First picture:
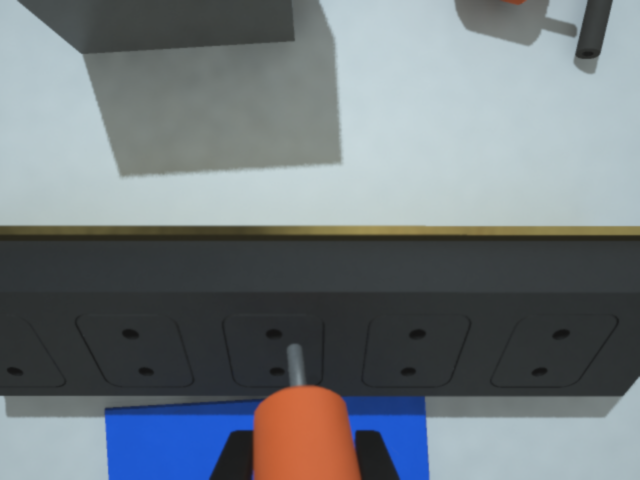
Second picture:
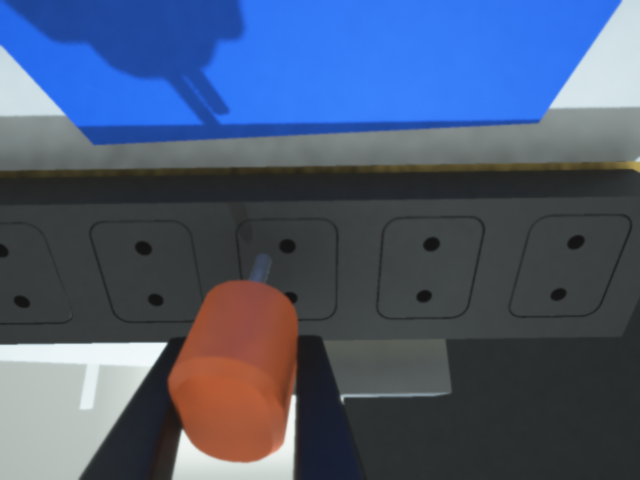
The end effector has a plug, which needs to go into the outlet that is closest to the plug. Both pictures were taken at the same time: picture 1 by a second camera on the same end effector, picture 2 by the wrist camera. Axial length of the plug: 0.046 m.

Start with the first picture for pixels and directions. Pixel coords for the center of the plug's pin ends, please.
(295, 369)
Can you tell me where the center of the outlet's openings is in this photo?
(275, 353)
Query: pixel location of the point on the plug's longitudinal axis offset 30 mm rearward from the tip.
(304, 467)
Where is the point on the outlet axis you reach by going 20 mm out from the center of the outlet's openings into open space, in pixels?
(271, 414)
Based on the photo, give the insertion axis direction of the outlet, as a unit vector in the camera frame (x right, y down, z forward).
[0.00, -0.64, 0.77]
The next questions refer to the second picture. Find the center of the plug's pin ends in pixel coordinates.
(266, 284)
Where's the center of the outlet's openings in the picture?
(288, 273)
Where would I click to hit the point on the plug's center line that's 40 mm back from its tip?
(232, 400)
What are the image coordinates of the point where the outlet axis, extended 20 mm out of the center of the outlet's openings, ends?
(285, 314)
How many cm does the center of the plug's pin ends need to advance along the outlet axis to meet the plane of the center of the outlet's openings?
0.58 cm
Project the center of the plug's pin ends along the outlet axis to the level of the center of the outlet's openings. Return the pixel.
(268, 274)
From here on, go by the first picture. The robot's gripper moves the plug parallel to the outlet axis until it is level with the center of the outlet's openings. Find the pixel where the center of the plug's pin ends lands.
(295, 353)
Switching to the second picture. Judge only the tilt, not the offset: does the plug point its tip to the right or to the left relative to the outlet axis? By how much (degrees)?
Right, 6°
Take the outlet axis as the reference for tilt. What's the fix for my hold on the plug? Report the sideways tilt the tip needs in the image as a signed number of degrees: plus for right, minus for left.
-6°
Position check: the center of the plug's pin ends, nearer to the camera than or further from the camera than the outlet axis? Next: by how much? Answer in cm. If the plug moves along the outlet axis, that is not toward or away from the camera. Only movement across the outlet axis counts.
Further, 0.11 cm
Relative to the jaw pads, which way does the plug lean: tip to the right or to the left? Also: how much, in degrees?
Right, 6°
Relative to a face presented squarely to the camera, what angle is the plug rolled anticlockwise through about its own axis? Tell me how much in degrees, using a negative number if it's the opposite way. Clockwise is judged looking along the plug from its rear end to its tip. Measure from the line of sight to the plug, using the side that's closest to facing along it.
17
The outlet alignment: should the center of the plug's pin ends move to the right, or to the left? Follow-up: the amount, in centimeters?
Right, 0.62 cm
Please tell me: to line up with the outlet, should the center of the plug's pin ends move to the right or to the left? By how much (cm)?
Right, 0.62 cm
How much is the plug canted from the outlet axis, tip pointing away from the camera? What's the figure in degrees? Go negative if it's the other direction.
-6
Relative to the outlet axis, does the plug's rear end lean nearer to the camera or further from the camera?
Further
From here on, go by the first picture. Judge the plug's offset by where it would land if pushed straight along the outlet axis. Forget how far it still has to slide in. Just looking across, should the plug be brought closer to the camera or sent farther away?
farther away
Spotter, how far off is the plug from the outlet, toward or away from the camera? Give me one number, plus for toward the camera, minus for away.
+0.6 mm
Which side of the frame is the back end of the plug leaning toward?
Right
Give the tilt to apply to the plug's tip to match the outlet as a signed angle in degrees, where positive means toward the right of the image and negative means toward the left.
+6°
